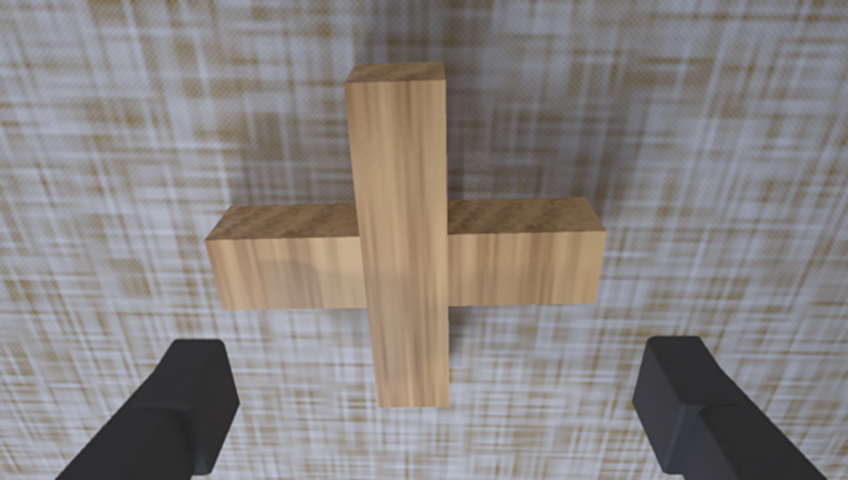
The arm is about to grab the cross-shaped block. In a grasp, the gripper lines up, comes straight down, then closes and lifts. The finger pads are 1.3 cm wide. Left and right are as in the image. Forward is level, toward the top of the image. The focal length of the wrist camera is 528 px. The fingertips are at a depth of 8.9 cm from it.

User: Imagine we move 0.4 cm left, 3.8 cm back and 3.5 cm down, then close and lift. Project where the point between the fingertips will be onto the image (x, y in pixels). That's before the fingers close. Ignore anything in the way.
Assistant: (415, 385)

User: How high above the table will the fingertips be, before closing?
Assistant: 0.8 cm

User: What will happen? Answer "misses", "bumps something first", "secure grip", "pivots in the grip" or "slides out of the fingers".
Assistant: secure grip

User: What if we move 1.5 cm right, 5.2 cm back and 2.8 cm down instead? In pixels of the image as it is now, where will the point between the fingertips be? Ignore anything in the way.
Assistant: (488, 444)
